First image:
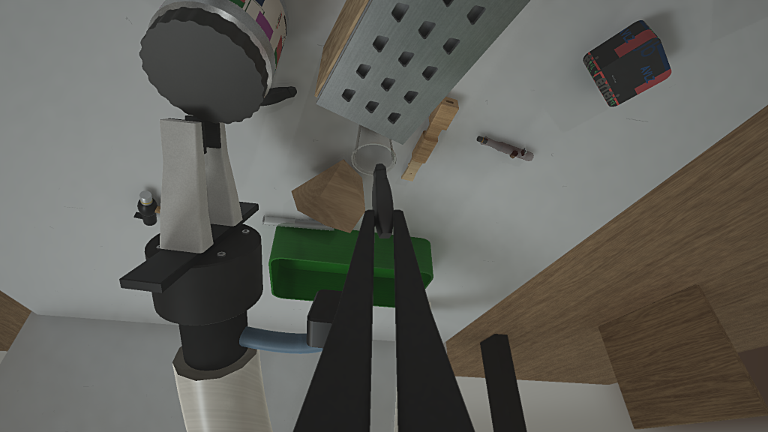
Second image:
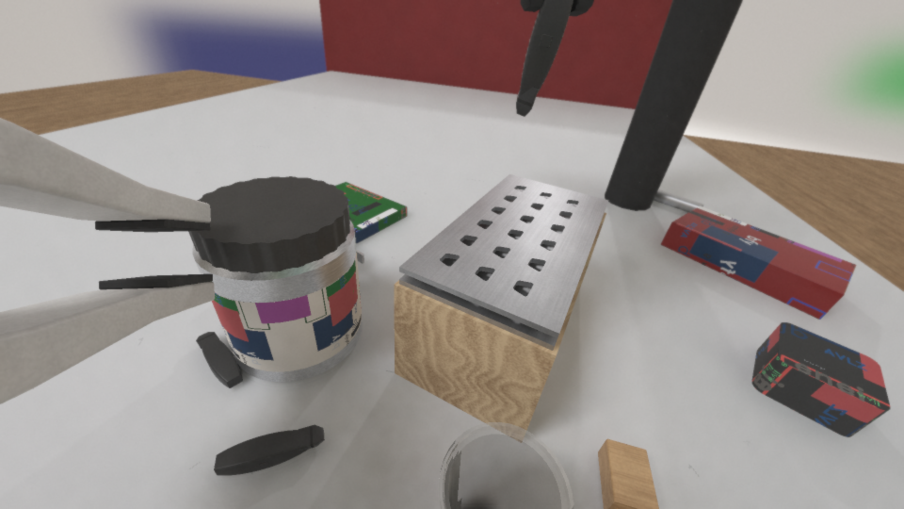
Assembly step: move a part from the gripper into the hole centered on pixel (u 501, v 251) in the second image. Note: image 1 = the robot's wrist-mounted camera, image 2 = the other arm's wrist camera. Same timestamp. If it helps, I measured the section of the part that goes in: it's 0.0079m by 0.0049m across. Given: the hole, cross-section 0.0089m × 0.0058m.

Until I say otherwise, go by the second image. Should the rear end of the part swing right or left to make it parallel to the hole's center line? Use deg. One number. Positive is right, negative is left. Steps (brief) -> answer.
Tip at [520, 113]
20 mm back along its center line: [545, 38]
If it were straight, that would be at [535, 35]
The difference has a component of 10.1 px right
At about 3.75 px/mm, that's 10.1 / 3.75 = 2.7 mm
Its rear end leans asin(2.7 / 20) = 8° that way, so its tip points left
Answer: -8
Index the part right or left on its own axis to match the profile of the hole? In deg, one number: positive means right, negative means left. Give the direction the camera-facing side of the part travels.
-18
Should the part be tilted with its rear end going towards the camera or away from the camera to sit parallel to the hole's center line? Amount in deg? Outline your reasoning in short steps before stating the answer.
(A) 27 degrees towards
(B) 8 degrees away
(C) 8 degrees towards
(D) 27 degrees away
If it were straight, the part would be seen about 79° from end-on
It's seen about 71° from end-on
Its rear end leans 79 - 71 = 8° towards the camera, so its tip points away from the camera
Answer: B
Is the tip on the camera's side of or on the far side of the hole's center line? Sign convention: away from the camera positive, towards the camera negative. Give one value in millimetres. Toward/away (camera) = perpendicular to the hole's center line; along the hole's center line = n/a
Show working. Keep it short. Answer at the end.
The second image: tip at [520, 113], hole at [501, 251]
The first image: tip at [378, 165], hole at [387, 83]
Let g be the gap along the axis, d the offset away from the second image's camera, and s the offset to the right in the second image
s ≈ -2.5 mm
In the second image it looks 42.6 mm out along the axis: 0.84 g + 0.54 d + 0.01 s = 42.6
In the first image it looks 35.8 mm out along the axis: 0.56 g - 0.79 d + 0.24 s = 35.8
Solving: g = 55.2 mm, d = -6.9 mm
Answer: -6.9
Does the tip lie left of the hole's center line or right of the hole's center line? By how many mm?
2.5 mm left
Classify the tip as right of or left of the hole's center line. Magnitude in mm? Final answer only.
2.5 mm left
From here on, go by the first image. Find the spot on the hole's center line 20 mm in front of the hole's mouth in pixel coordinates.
[387, 107]
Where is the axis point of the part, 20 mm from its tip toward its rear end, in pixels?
[382, 203]
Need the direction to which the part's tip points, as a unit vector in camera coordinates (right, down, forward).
[-0.09, -0.90, 0.43]
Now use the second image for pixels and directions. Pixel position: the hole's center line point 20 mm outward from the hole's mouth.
[509, 207]
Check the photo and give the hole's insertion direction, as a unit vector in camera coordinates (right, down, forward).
[-0.09, 0.82, 0.56]
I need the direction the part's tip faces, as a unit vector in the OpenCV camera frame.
[-0.18, 0.70, 0.69]
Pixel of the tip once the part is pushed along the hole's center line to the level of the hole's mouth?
[493, 259]
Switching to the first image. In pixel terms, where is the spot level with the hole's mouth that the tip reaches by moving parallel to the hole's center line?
[379, 93]
